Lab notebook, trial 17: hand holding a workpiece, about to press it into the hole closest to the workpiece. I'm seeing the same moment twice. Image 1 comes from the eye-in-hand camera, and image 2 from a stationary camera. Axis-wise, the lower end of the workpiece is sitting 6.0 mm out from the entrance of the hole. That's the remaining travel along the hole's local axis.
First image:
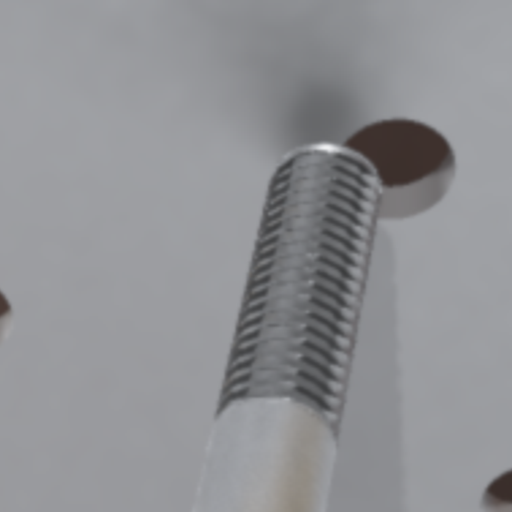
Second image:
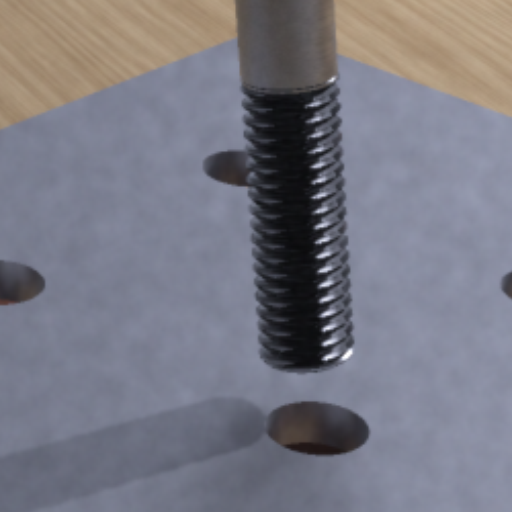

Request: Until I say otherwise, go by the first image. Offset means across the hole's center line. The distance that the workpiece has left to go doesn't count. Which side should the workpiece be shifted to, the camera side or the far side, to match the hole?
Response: The far side, 3 mm.

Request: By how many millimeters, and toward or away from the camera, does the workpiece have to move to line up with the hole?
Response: 3 mm away from the camera.

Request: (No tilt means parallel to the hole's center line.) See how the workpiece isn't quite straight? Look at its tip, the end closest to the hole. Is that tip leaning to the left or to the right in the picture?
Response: Right

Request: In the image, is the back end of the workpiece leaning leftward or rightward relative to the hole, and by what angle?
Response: Leftward, 8°

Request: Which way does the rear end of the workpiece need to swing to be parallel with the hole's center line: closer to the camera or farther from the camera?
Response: closer

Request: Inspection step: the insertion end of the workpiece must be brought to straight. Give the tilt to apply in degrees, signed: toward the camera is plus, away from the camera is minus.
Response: -4°
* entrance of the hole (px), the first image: (394, 170)
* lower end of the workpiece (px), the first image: (326, 185)
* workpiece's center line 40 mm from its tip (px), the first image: (267, 471)
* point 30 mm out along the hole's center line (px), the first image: (404, 353)
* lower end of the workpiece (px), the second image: (307, 354)
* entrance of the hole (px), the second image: (317, 428)
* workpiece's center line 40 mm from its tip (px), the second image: (287, 46)
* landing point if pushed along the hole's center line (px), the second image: (303, 396)
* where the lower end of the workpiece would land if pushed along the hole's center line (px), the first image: (325, 152)

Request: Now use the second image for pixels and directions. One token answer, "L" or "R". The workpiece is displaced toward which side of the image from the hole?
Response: L

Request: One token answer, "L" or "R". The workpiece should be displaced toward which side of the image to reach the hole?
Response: R

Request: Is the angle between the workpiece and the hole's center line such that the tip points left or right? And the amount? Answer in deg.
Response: right, 9°
